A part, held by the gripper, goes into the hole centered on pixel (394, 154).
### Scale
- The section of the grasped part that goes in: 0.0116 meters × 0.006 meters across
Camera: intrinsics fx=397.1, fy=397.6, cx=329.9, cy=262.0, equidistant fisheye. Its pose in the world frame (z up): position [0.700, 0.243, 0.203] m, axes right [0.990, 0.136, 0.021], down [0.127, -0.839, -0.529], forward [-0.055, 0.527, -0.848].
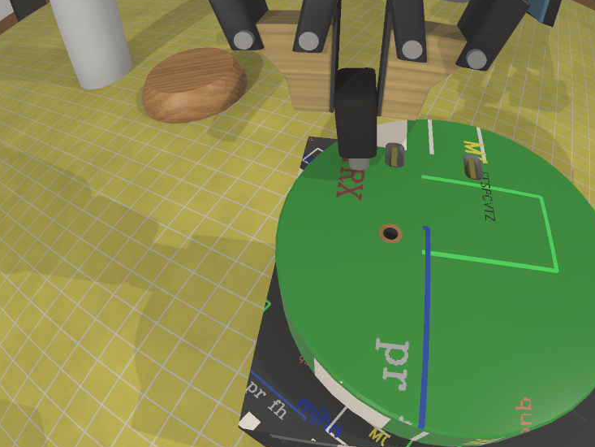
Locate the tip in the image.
[359, 157]
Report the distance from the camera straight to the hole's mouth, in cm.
12.8 cm
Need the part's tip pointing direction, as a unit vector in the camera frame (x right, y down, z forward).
[0.09, 0.54, 0.84]
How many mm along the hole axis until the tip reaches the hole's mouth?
3.5 mm
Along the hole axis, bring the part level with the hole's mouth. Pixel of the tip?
[358, 165]
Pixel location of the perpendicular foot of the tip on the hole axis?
[396, 146]
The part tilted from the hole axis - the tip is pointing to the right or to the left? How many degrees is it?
Right, 7 degrees
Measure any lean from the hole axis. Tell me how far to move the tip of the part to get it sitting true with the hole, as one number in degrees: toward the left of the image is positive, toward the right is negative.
7°
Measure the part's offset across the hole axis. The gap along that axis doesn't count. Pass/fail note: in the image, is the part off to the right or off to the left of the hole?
Off to the left
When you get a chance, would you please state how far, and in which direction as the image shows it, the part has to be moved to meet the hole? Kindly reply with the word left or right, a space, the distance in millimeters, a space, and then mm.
right 10.6 mm
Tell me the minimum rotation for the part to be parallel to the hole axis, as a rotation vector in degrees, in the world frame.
[0, 7, 0]
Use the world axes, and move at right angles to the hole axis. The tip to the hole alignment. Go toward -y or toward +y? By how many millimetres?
+y, 7.1 mm
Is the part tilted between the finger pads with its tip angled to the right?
Yes
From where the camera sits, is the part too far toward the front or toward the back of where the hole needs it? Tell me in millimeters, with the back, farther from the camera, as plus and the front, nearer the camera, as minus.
-7.5 mm
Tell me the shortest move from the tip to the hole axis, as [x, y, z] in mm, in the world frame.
[10.9, 7.1, 0.0]
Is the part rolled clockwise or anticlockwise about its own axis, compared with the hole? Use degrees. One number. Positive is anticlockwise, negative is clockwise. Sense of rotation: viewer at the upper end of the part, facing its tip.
3
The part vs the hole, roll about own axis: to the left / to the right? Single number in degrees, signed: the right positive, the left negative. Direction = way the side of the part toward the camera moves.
3
